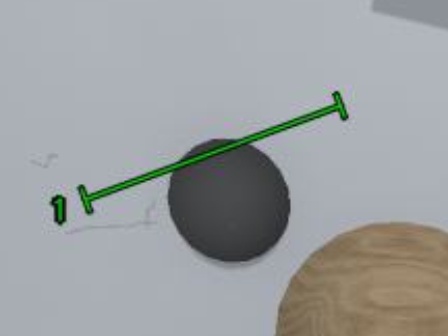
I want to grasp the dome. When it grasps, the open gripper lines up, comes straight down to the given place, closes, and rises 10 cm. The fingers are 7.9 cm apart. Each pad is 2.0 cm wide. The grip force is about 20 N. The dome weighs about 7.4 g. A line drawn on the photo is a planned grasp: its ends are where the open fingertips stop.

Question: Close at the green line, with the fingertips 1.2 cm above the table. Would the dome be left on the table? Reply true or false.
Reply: true
